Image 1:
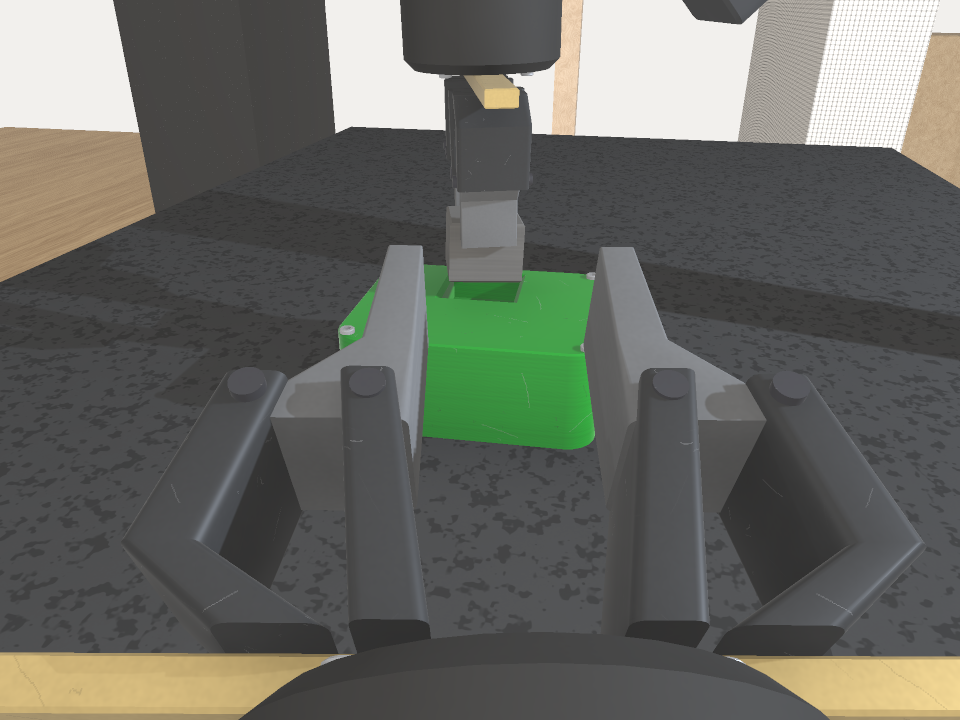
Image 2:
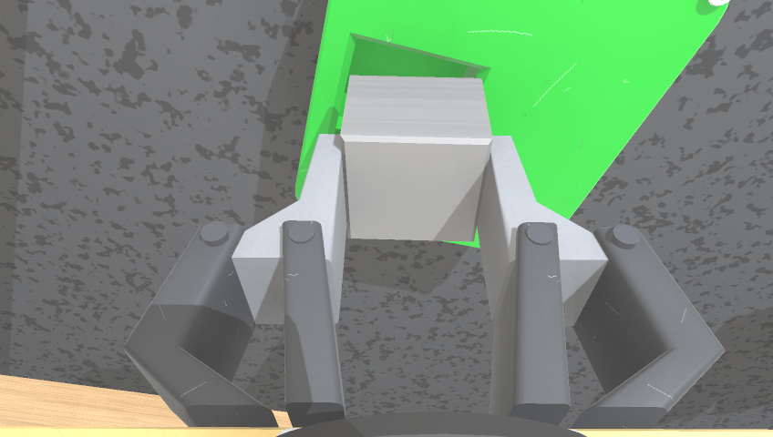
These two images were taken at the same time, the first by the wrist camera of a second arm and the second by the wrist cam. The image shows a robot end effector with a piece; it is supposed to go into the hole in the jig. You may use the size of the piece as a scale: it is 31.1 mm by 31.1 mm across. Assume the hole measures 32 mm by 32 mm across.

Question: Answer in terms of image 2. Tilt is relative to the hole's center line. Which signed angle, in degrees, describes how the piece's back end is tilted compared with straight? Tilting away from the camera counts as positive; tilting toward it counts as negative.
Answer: -2°

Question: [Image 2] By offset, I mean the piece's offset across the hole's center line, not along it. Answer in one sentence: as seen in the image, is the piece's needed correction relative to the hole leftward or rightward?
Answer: Its needed correction is leftward.

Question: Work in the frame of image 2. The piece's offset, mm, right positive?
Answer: 2.8 mm

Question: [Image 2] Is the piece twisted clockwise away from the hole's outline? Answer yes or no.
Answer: No
